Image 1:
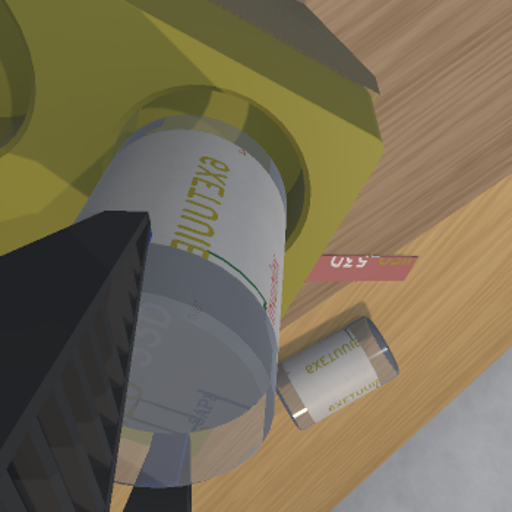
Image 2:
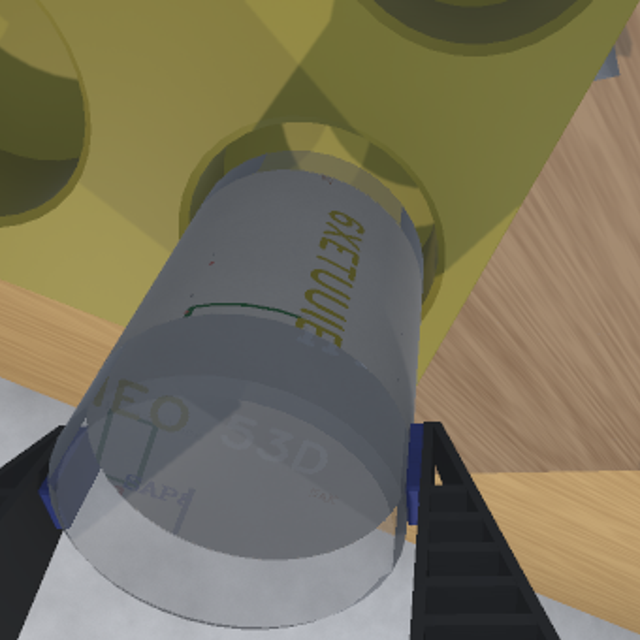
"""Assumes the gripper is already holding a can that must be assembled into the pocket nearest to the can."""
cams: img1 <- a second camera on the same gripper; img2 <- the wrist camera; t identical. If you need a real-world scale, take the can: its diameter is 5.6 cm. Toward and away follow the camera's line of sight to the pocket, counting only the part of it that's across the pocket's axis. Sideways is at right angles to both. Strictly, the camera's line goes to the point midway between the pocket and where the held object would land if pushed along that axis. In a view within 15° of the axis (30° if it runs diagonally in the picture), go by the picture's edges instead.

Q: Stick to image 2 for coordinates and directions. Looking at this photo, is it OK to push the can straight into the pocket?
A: Yes. It's lined up and straight, so slide it straight in.

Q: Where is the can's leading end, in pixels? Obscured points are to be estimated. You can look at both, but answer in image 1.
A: (199,201)

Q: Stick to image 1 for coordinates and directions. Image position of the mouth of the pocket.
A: (207,192)

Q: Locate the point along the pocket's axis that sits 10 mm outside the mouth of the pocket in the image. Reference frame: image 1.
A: (203,206)

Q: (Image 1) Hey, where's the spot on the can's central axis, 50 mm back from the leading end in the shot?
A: (172,289)

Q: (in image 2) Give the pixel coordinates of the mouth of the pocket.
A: (313,253)

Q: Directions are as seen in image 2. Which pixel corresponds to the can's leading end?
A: (311,261)

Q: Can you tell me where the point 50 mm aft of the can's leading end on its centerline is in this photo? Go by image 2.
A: (276,375)

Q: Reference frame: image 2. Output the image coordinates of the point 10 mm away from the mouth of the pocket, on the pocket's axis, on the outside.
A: (308,271)

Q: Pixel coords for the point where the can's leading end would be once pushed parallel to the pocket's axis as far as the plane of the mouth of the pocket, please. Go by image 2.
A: (315,247)

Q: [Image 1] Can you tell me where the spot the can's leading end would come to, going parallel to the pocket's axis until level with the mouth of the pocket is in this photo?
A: (202,190)
